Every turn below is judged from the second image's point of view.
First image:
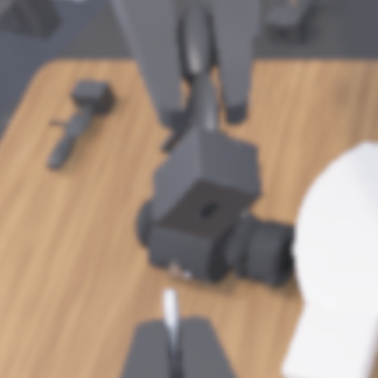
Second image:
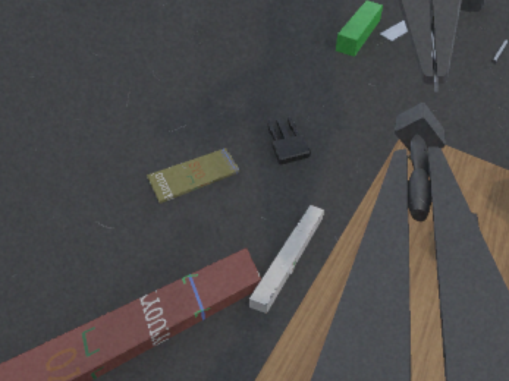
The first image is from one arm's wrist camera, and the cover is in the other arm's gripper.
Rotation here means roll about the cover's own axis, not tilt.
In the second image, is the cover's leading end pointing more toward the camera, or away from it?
away
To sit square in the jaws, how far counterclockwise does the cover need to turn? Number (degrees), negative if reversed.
-30
